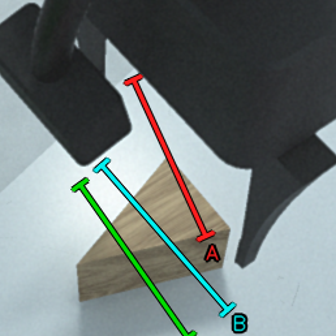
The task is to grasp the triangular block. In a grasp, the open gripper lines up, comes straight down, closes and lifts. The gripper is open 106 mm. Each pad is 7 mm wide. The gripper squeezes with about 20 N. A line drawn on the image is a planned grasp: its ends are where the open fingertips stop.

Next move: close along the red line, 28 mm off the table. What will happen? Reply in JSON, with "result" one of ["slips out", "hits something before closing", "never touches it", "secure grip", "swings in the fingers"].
{"result": "hits something before closing"}
